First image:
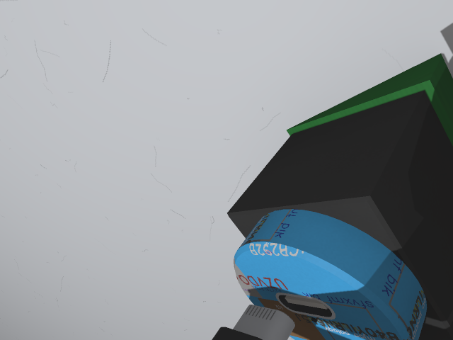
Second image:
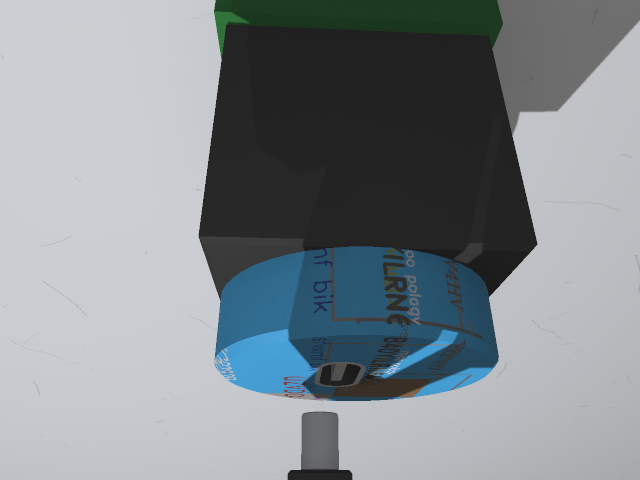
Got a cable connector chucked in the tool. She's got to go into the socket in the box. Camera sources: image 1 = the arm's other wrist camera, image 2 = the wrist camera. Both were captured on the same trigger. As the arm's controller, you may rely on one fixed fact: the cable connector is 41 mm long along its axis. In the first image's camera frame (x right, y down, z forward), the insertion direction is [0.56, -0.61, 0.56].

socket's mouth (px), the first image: (303, 305)
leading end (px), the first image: (270, 314)
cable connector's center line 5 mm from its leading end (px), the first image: (262, 328)
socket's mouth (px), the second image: (339, 375)
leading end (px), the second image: (320, 417)
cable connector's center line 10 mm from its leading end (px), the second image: (320, 466)
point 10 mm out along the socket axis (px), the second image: (339, 423)
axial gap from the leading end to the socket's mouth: 8 mm
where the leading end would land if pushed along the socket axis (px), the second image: (320, 382)
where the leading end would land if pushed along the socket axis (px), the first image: (282, 295)
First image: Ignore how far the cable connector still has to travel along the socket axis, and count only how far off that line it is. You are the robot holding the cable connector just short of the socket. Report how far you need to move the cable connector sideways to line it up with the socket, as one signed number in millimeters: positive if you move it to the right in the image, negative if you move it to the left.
+7 mm
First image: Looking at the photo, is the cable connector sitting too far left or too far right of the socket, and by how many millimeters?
Too far left, 7 mm
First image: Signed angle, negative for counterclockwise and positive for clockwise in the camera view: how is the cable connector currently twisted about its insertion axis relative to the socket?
-3°
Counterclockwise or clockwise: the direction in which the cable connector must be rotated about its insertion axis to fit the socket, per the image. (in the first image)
clockwise
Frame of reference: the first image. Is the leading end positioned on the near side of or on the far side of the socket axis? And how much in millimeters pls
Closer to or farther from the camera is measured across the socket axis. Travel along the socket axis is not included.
far side, 2 mm
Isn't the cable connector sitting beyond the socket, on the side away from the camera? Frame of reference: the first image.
Yes
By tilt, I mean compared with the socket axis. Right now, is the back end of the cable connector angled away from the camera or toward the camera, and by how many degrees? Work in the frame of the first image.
Away from the camera, 2 degrees
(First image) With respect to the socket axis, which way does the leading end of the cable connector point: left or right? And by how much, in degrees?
right, 1°
